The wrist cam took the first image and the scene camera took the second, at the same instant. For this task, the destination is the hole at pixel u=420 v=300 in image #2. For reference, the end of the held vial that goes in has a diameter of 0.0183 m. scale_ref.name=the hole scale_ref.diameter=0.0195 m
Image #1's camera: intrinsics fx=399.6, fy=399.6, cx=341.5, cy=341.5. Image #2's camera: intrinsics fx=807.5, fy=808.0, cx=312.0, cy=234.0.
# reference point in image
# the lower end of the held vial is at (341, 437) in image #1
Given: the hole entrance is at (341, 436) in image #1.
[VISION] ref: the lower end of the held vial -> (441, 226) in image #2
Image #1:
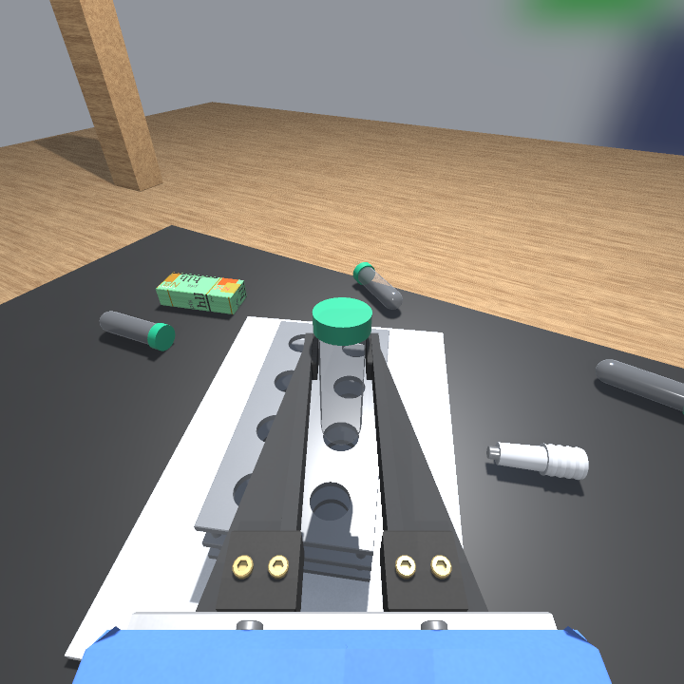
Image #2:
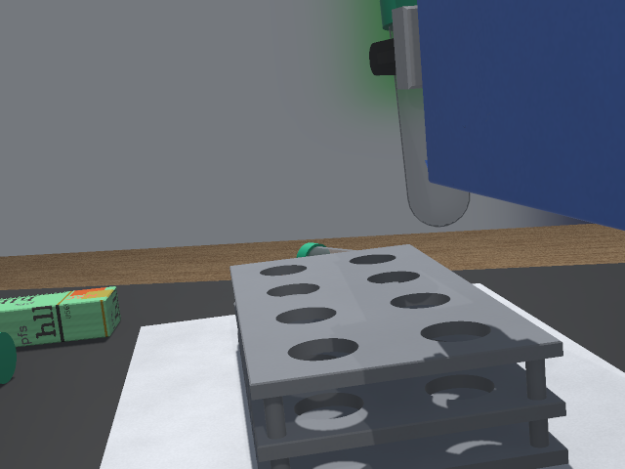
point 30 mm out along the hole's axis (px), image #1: (341, 398)
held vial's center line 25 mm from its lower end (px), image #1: (341, 397)
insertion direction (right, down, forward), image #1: [0.00, 0.77, 0.64]
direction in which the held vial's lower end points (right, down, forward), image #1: [-0.01, 0.83, 0.56]
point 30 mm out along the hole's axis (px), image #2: (412, 208)
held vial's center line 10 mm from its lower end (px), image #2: (438, 192)
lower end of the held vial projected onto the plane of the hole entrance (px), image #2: (448, 315)
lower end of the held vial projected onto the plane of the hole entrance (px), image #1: (341, 471)
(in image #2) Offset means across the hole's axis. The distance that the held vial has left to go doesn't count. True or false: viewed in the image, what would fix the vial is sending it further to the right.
False
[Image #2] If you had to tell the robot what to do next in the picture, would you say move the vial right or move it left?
I'd say move it left.
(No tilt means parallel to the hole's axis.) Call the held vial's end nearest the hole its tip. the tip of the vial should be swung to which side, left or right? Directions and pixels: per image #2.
left
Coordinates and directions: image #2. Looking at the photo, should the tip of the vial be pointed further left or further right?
It should be pointed further left.
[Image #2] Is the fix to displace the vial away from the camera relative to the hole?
Yes
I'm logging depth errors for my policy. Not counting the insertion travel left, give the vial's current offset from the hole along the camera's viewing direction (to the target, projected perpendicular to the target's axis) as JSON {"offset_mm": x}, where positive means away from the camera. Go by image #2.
{"offset_mm": -20}
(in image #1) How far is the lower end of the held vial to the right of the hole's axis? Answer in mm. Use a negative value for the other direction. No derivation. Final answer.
0
